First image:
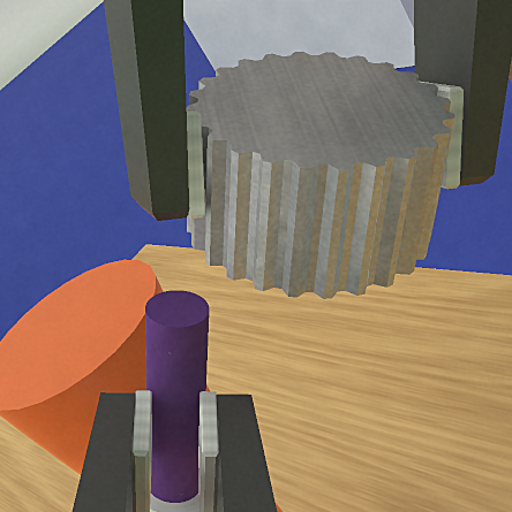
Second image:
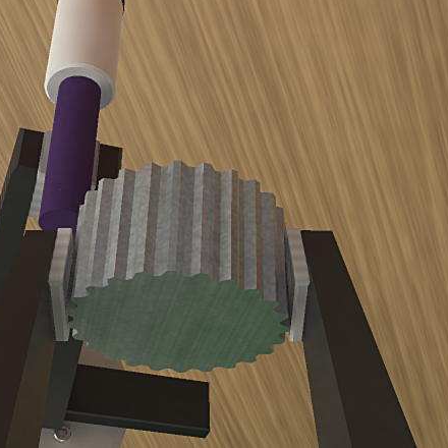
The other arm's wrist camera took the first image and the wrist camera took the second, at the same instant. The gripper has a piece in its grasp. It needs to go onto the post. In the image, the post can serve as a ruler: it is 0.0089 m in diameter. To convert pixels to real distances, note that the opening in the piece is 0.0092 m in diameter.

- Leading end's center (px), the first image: [306, 225]
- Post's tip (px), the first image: [177, 308]
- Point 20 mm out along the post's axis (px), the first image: [179, 179]
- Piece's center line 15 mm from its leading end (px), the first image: [315, 134]
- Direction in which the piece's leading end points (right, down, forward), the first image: [0.02, 0.78, 0.62]
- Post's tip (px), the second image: [62, 224]
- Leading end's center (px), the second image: [182, 223]
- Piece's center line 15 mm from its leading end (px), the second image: [178, 301]
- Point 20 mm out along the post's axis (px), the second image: [50, 320]
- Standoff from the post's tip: 5.4 mm
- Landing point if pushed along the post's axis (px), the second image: [182, 198]
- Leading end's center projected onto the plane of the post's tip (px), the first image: [303, 256]
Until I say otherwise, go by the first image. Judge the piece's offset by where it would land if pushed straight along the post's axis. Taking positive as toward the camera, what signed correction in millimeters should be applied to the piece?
+15.5 mm
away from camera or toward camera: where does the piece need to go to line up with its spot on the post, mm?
toward camera, 15.5 mm
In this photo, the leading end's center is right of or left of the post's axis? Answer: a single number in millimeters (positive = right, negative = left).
17.7
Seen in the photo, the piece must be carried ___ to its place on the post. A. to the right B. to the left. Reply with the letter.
B
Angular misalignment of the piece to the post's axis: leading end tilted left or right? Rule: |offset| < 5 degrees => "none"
none
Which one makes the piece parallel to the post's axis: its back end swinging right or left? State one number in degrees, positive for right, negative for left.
0.6
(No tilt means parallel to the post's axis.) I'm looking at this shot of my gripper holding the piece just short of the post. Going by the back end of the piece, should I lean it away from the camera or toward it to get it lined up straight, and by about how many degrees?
Away from the camera, 2.9°
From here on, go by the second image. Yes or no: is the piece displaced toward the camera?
Yes
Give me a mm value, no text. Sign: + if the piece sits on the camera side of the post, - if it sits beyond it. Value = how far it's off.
10.3
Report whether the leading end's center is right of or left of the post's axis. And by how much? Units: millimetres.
Right, 21.1 mm
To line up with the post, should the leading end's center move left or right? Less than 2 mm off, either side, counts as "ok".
Left
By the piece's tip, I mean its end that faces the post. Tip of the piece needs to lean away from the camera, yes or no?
Yes
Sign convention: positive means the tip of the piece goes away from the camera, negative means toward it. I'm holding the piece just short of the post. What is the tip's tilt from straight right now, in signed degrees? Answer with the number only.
-2.6
